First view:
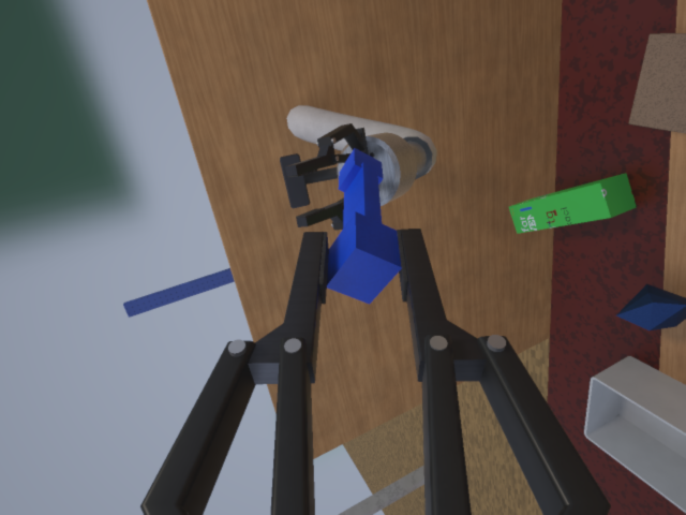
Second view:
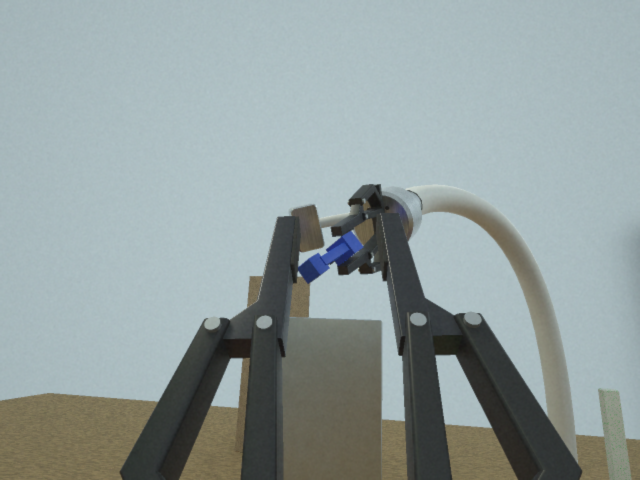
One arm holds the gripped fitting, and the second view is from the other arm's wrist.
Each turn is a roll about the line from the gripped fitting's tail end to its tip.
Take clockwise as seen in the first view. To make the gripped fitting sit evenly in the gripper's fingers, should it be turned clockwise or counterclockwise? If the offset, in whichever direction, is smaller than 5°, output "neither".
counterclockwise
